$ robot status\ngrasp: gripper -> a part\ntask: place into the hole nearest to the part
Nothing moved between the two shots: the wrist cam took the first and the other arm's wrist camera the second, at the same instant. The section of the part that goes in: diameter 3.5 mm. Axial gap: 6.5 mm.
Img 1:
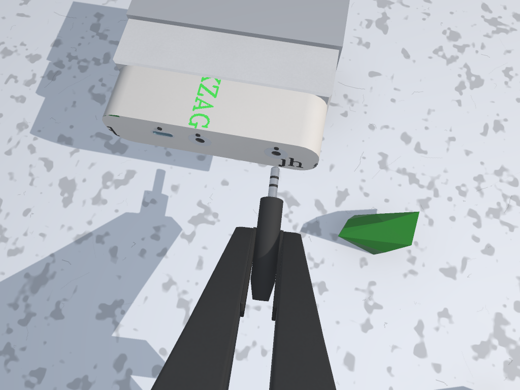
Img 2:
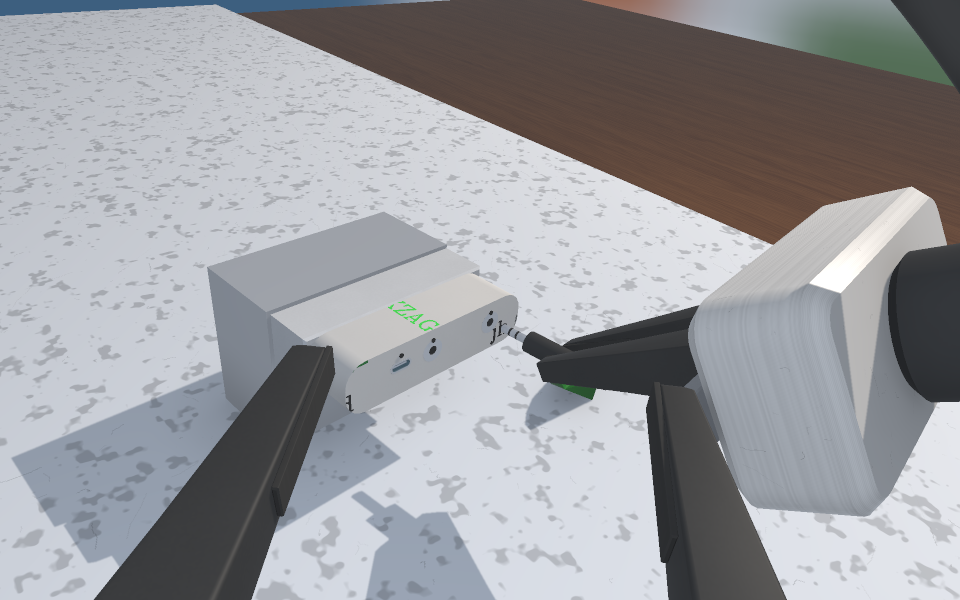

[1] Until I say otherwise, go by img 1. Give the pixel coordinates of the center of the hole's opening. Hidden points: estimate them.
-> [276, 153]
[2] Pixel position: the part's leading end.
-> [275, 167]
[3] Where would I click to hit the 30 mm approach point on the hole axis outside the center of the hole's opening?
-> [262, 222]
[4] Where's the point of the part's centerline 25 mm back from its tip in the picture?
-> [268, 227]
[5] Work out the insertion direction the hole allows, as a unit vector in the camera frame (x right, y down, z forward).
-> [0.19, -0.93, 0.32]
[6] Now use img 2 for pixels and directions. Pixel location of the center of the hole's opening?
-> [489, 322]
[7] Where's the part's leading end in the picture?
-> [502, 327]
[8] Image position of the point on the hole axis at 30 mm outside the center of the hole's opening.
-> [543, 353]
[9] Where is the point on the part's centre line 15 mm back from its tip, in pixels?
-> [531, 342]
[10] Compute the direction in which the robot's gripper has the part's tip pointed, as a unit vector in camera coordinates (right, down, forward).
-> [-0.76, -0.39, 0.53]
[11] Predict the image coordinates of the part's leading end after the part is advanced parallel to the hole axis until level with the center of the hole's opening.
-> [491, 321]
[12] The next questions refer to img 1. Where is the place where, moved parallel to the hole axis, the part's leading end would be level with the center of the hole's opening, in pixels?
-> [278, 153]
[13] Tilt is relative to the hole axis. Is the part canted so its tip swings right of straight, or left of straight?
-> Left
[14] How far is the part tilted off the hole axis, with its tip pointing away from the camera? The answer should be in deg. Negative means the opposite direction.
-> -0.6
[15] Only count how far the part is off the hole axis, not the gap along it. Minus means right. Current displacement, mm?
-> -0.9 mm
